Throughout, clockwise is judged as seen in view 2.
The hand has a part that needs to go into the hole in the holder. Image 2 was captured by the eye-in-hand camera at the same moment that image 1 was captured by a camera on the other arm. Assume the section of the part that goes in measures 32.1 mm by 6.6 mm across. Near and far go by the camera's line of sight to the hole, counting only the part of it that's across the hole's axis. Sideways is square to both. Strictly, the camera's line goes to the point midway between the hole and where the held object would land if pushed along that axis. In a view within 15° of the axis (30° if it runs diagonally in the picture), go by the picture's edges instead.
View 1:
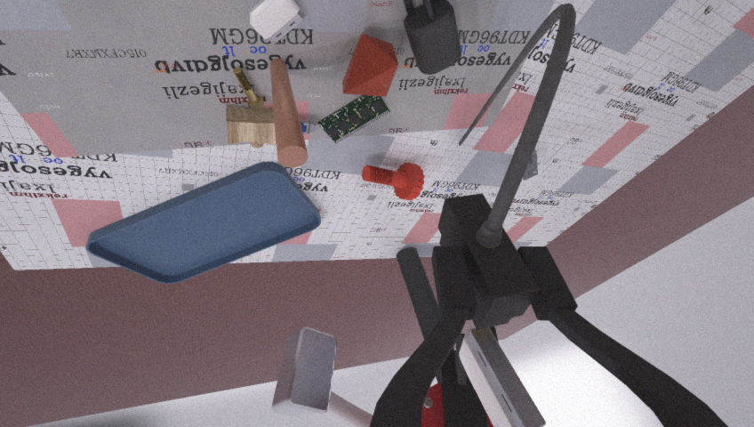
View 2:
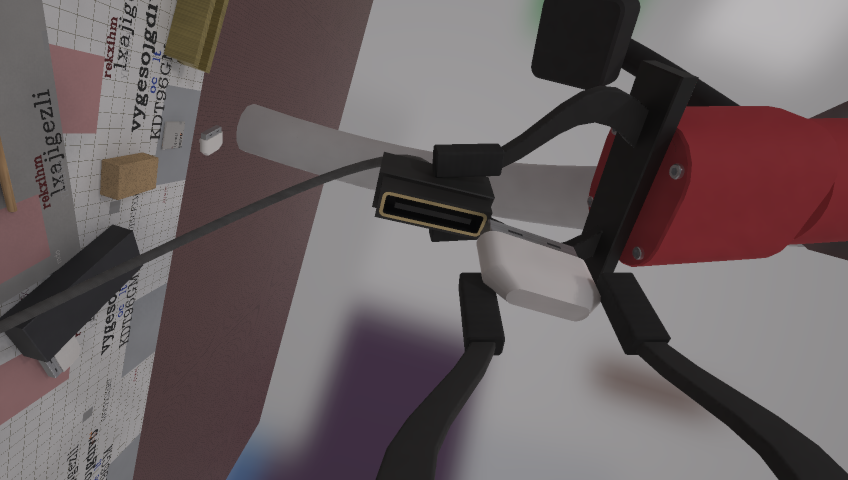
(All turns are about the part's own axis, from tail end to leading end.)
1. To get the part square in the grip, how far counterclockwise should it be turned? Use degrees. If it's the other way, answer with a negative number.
21

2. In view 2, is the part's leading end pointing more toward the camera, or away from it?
Away

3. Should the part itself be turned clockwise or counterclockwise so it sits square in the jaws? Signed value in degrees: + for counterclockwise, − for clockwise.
21
